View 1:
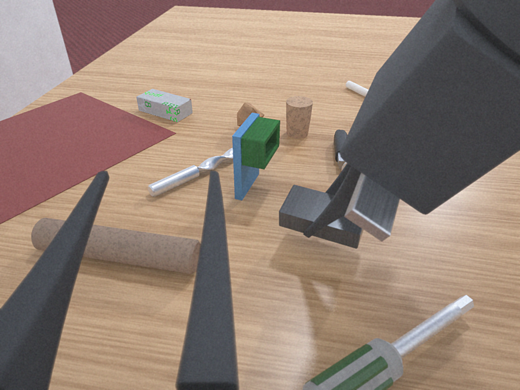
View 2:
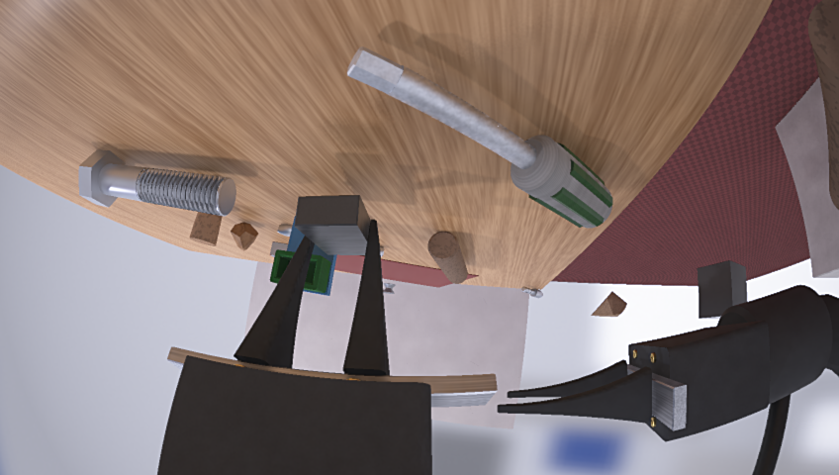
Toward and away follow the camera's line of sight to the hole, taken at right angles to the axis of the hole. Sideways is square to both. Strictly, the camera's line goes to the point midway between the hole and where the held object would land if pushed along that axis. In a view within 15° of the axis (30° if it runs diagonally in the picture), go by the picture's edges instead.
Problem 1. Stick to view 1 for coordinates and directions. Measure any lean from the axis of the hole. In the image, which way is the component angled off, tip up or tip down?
Tip up
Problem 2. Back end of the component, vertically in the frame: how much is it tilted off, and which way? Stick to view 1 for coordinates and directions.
3°, down
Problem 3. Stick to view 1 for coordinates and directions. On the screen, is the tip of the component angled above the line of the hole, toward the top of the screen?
Yes
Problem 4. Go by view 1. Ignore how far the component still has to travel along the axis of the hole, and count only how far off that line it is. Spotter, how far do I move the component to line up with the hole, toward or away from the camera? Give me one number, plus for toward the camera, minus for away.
-25.0 mm
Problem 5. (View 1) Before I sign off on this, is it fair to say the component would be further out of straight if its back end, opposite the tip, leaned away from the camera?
No
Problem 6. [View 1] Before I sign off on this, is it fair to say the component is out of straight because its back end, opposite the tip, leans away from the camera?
No
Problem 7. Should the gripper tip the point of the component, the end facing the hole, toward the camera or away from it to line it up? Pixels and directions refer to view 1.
Toward the camera
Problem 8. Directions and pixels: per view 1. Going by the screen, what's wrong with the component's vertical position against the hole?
It's low
